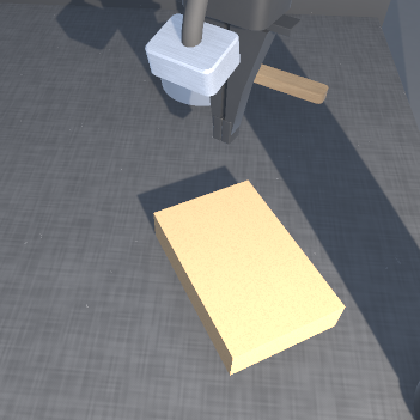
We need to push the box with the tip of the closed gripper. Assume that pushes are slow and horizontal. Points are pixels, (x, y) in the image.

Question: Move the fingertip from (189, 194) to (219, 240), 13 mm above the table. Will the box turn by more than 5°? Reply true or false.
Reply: false
